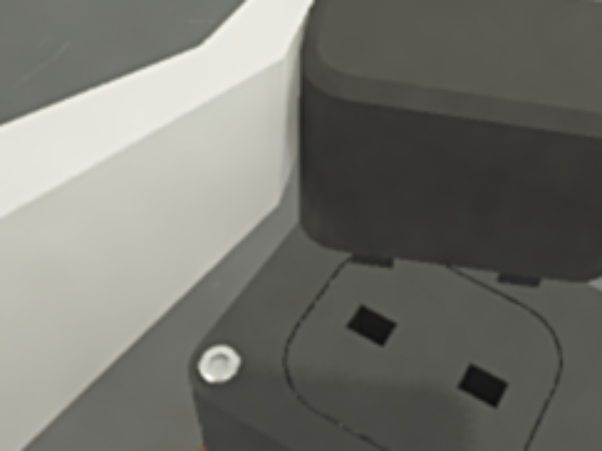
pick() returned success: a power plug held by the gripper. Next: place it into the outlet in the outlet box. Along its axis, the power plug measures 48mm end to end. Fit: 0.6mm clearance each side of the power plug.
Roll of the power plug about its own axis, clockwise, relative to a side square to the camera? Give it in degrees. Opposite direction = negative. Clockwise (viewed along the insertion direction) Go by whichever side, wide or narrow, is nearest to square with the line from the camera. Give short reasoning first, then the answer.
Across its tip, its midline runs from (352, 253) to (537, 278)
Square to the camera, that would run from (355, 243) to (536, 288)
So it's rolled about 8° counterclockwise
Answer: -8
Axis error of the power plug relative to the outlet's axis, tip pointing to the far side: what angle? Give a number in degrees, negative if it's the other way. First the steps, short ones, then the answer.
If it were straight, the power plug would be seen about 32° from end-on
It's seen about 32° from end-on
Its rear end leans 32 - 32 = 0°
Answer: 0
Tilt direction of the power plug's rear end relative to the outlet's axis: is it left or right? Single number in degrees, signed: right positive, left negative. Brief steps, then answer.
Tip at (445, 266)
30 mm back along its center line: (477, 141)
If it were straight, that would be at (474, 139)
The difference has a component of 2.7 px right
At about 7.96 px/mm, that's 2.7 / 7.96 = 0.3 mm
Its rear end leans asin(0.3 / 30) = 1° that way, so its tip points left
Answer: +1
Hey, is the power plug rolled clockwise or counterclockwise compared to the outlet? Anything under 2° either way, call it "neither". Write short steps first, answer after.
Across its tip, its midline runs from (352, 253) to (537, 278)
Matched to the outlet, that would run from (365, 223) to (529, 309)
So it's rolled about 23° counterclockwise
Answer: counterclockwise
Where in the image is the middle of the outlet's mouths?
(426, 355)
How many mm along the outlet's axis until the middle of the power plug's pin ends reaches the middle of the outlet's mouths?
27.0 mm
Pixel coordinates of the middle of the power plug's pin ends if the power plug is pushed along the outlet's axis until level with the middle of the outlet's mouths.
(427, 347)
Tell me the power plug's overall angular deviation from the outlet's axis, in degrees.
1
